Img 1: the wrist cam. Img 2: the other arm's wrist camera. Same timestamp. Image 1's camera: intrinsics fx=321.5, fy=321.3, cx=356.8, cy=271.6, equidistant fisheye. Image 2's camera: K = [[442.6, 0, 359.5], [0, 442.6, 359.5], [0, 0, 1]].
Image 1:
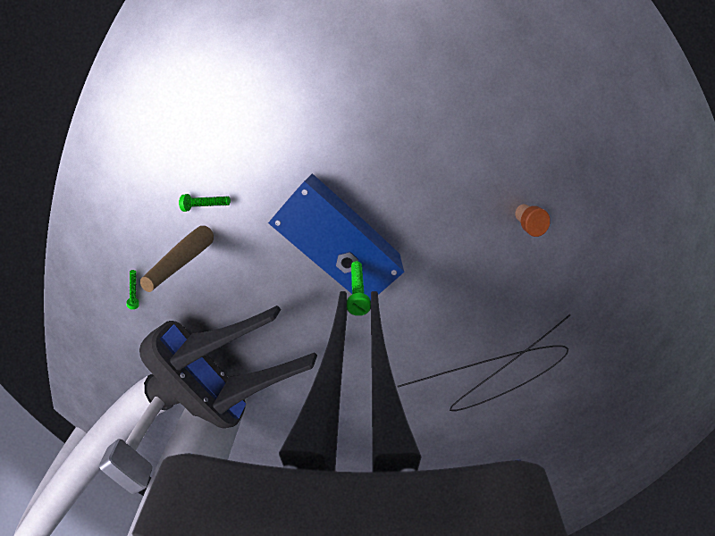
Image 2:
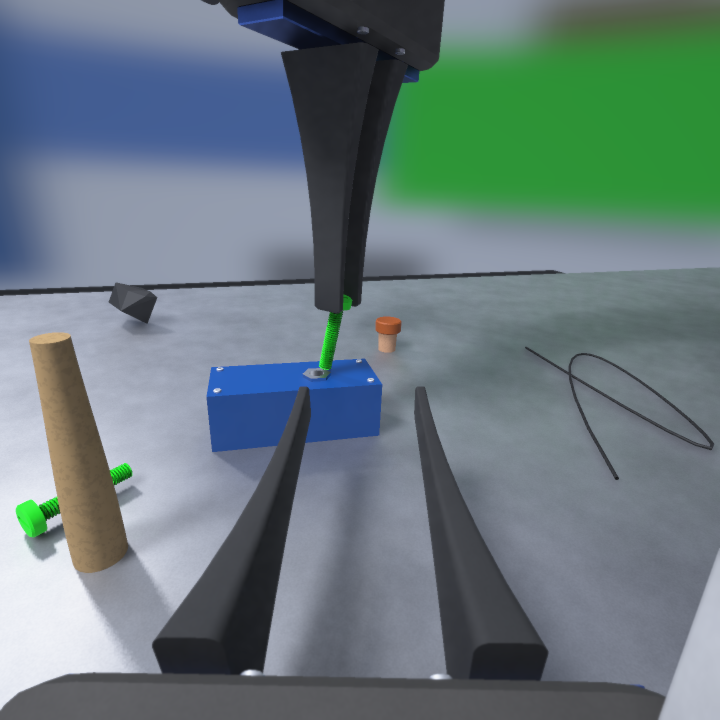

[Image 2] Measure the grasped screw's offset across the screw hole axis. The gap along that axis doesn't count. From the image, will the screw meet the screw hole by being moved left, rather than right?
Yes

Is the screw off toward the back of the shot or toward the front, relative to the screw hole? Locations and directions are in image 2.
Toward the back

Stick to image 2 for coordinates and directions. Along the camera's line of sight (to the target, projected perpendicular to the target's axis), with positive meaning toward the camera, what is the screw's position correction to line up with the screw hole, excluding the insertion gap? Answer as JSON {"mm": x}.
{"mm": 4.9}

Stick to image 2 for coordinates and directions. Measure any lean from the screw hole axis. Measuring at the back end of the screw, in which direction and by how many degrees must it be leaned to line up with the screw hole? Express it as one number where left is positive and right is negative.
+10.0°

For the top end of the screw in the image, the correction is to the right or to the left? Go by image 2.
left
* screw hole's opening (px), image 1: (347, 262)
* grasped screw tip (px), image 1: (356, 265)
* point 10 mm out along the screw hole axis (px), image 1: (346, 268)
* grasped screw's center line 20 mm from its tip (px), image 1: (357, 282)
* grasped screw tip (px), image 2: (325, 367)
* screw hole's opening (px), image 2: (316, 373)
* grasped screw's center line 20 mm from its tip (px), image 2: (331, 337)
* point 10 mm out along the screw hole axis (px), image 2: (316, 357)
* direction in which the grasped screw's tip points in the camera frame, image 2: [-0.21, 0.89, 0.41]
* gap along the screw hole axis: 0.0019 m
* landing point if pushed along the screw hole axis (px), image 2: (325, 369)
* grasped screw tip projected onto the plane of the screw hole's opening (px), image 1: (356, 264)
